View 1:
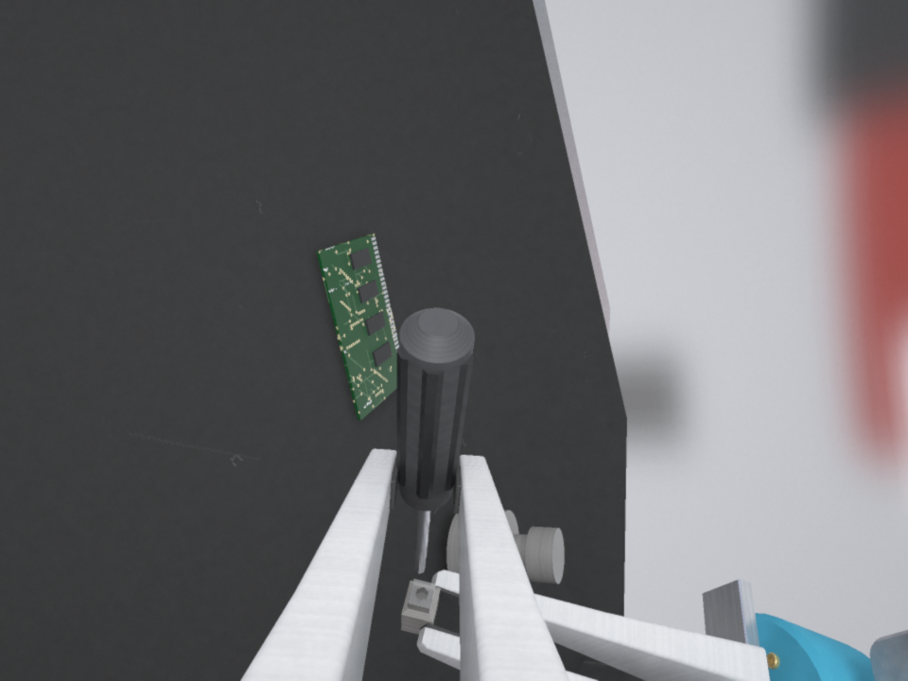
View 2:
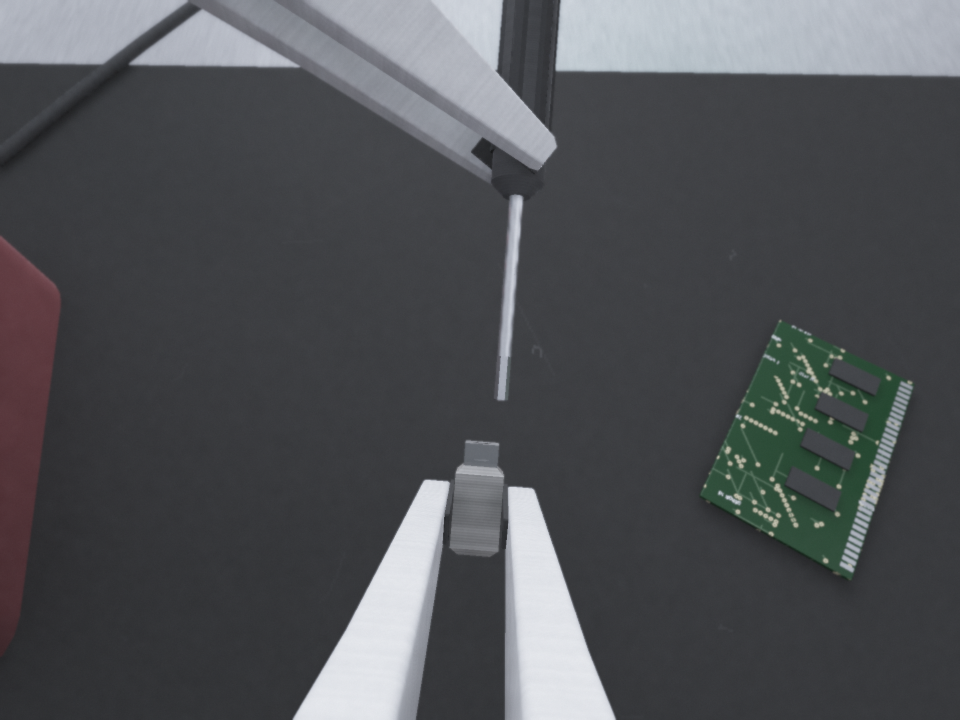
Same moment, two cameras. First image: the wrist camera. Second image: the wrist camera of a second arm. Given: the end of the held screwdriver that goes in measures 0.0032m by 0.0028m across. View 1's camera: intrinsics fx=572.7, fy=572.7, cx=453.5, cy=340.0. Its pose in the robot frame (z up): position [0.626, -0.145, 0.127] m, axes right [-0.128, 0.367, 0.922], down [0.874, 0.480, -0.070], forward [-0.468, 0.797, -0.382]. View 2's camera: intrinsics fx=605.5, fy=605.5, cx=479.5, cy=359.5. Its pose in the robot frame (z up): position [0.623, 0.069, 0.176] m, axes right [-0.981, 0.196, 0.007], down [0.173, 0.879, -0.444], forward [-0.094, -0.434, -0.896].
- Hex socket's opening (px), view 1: (421, 593)
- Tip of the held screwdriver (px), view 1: (419, 568)
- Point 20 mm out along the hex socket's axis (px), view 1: (424, 568)
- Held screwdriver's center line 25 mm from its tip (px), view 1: (422, 532)
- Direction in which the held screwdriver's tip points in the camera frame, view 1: [-0.07, 0.67, 0.74]
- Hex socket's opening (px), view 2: (482, 442)
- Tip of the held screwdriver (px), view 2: (500, 400)
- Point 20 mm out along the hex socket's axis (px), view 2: (489, 353)
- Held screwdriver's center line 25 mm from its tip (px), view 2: (509, 291)
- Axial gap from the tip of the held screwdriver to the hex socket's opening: 9.7 mm
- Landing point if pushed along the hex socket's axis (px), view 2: (497, 443)
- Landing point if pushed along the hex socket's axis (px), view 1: (418, 580)
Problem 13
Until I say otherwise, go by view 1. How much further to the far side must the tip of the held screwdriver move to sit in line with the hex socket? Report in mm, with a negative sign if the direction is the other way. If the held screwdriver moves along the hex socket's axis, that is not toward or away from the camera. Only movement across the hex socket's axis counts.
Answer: -3.7
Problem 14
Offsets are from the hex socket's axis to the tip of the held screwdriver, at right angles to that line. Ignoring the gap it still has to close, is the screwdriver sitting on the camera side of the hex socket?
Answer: No
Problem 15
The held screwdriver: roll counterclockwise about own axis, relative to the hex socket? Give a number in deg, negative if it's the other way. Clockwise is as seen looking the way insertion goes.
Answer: 0
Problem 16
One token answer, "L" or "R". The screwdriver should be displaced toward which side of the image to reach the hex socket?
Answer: R
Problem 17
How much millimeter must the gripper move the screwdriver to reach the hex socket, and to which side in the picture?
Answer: 1.2 mm to the right
